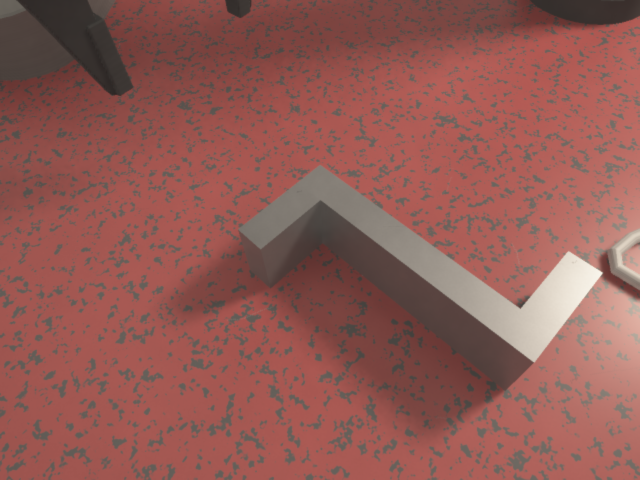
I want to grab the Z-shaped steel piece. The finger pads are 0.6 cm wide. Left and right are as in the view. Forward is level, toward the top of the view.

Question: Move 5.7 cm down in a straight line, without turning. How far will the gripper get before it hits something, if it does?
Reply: All the way
